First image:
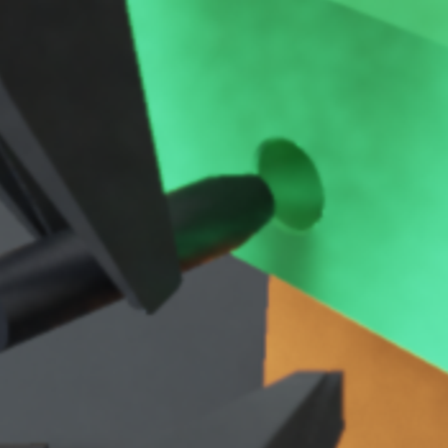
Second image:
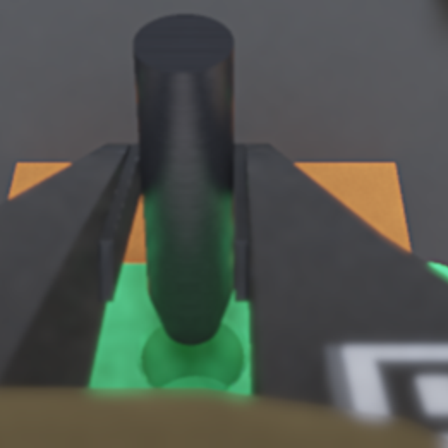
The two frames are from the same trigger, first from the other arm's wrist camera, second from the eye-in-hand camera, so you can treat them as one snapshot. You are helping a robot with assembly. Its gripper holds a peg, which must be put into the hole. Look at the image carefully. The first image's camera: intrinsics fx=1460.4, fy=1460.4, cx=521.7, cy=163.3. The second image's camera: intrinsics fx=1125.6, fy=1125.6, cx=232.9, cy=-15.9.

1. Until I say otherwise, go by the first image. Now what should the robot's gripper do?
It's lined up and straight, so slide it straight in.
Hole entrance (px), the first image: (287,186)
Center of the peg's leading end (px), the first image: (256,198)
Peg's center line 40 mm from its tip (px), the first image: (36,288)
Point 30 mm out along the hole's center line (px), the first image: (135,248)
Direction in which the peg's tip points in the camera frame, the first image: [0.60, -0.28, 0.75]
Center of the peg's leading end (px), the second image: (191,321)
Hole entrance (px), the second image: (192,352)
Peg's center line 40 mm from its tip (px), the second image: (185,99)
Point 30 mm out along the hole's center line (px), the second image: (188,199)
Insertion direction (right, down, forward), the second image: [0.00, 0.84, 0.54]
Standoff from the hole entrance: 6.6 mm
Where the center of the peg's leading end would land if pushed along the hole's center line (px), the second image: (192,352)
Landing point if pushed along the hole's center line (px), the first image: (287,186)
